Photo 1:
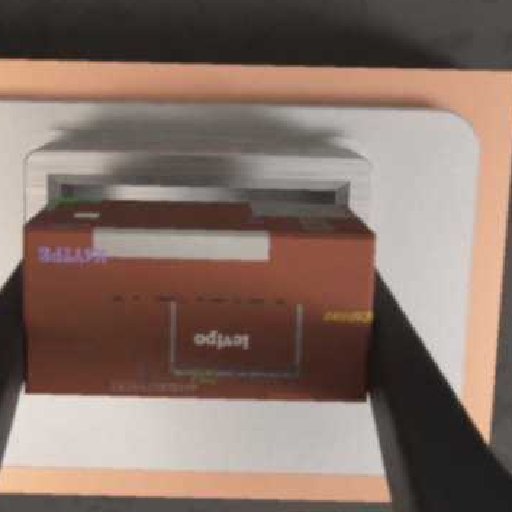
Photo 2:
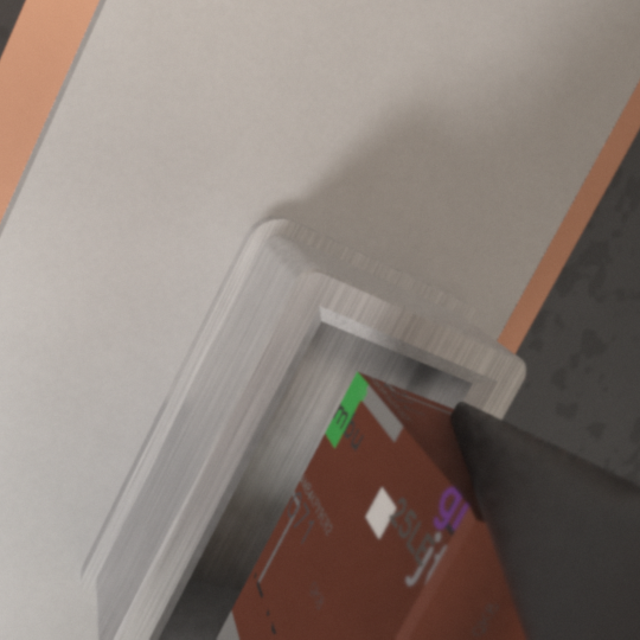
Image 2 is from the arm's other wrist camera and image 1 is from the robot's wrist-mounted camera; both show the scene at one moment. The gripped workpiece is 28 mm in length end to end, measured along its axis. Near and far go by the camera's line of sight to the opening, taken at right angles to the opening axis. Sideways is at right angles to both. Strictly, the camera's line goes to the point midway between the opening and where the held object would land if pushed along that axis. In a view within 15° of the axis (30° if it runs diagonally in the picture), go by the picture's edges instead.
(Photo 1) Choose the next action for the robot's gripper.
It's lined up and straight, so push it straight in.
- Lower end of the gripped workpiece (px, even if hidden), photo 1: (198, 271)
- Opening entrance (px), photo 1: (196, 258)
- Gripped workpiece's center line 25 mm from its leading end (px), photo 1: (197, 311)
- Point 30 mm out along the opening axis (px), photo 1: (194, 300)
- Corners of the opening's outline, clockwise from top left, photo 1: (59, 185), (337, 191), (330, 329), (59, 322)
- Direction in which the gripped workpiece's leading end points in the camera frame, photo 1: [0.01, -0.17, 0.99]
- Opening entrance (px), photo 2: (323, 517)
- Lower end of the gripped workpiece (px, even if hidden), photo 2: (347, 570)
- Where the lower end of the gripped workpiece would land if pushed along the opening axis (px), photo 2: (321, 519)
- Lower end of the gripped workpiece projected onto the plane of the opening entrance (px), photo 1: (198, 258)
